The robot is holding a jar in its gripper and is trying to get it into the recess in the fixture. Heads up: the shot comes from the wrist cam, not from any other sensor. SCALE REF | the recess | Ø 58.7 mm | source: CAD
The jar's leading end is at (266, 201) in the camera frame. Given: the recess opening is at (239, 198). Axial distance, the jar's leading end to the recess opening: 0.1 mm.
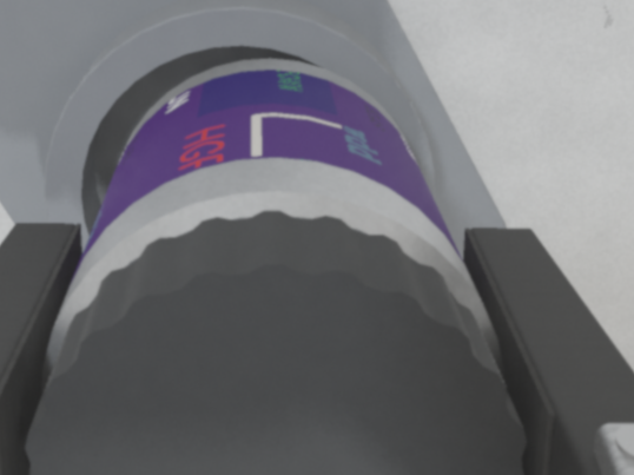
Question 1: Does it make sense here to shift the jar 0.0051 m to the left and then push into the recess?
Yes. It's already straight, so go ahead.
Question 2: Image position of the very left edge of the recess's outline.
(81, 197)
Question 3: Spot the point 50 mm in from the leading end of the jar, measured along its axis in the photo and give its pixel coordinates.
(272, 369)
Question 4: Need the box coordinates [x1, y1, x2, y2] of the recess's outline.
[82, 46, 397, 338]
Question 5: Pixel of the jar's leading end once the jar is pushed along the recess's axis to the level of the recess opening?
(266, 201)
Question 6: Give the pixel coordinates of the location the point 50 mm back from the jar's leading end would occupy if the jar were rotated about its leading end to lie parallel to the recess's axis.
(272, 369)
